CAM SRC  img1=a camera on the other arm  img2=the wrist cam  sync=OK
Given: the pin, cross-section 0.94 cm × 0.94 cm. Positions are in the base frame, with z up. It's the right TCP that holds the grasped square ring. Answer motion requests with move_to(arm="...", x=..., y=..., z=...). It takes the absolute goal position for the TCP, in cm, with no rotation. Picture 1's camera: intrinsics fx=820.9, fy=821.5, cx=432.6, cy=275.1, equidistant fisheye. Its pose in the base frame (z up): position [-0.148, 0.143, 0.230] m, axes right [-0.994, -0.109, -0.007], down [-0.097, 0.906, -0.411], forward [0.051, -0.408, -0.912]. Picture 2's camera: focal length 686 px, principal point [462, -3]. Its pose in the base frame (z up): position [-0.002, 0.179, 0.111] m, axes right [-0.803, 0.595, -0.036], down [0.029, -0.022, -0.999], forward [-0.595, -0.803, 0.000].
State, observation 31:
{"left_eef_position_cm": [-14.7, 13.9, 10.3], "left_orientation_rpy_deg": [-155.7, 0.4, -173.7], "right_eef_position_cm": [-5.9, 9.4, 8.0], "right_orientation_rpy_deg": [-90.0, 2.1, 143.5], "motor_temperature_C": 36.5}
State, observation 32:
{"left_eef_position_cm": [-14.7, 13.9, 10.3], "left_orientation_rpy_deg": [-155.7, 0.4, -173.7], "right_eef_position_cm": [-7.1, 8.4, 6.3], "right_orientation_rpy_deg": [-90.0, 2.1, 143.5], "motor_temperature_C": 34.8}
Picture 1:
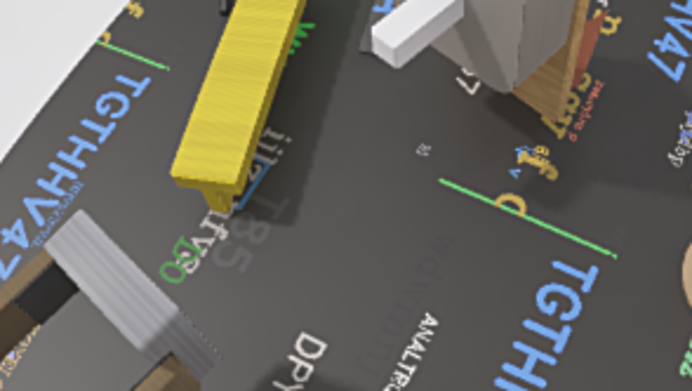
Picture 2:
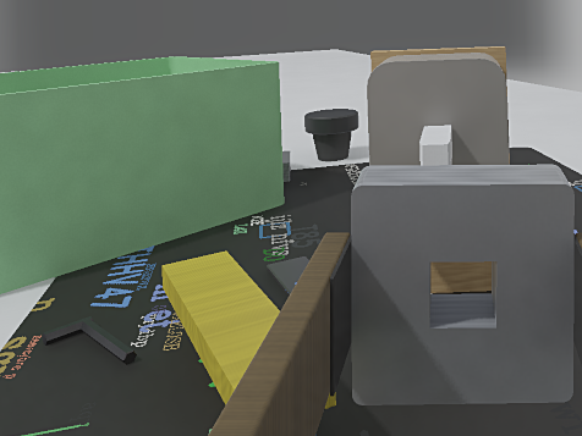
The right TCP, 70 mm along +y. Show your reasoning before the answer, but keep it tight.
Now at [-7.1, 8.4, 6.3]
Move by [0.0, 7.0, 0.0]
x: -7.1 + 0.0 = -7.1
y: 8.4 + 7.0 = 15.4
z: 6.3 + 0.0 = 6.3
Final answer: move_to(arm="right", x=-7.1, y=15.4, z=6.3)
